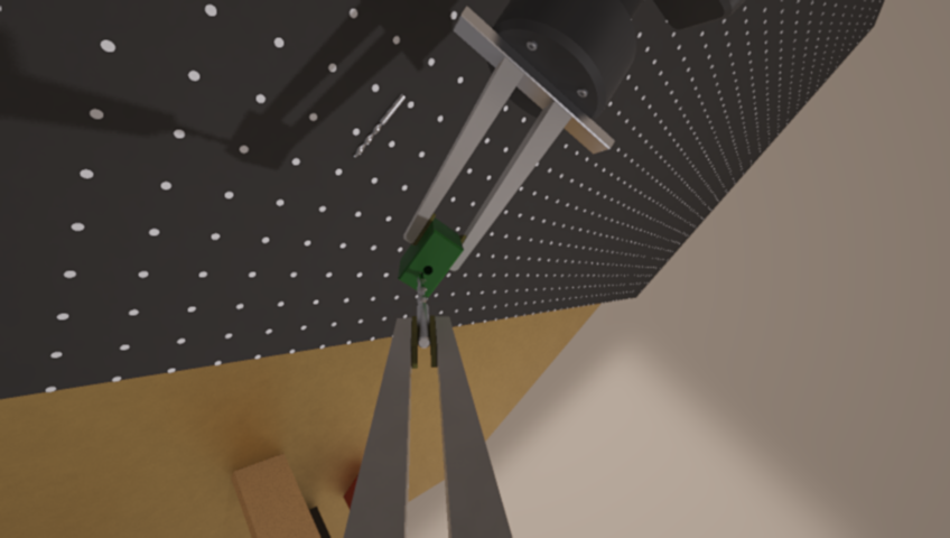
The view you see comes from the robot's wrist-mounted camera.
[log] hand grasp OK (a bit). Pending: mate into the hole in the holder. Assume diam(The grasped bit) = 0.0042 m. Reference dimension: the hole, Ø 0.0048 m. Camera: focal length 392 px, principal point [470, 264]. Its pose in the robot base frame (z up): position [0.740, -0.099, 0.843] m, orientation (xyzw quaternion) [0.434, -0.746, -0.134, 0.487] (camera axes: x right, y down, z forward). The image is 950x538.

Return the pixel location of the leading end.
[421, 276]

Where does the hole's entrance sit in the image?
[428, 270]

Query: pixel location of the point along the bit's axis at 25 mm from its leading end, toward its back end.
[422, 297]

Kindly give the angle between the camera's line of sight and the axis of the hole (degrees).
20

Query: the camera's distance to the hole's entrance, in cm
18.5 cm

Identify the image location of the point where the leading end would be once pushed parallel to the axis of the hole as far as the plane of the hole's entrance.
[421, 276]

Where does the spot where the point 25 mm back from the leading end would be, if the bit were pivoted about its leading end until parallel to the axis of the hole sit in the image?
[421, 297]

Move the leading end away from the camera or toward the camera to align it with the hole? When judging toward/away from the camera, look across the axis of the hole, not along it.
Toward

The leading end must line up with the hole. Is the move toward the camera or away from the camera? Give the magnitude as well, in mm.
2.8 mm toward

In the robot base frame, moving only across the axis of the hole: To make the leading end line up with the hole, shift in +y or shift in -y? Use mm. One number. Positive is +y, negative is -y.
-3.8

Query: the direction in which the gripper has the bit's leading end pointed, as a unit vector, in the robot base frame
[-0.60, -0.30, -0.74]

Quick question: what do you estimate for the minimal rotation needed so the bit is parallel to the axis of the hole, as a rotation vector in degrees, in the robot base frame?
[0, 0, 0]

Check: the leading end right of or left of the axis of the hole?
Left

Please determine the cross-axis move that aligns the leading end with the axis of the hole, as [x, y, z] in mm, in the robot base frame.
[1.4, -3.8, 0.4]
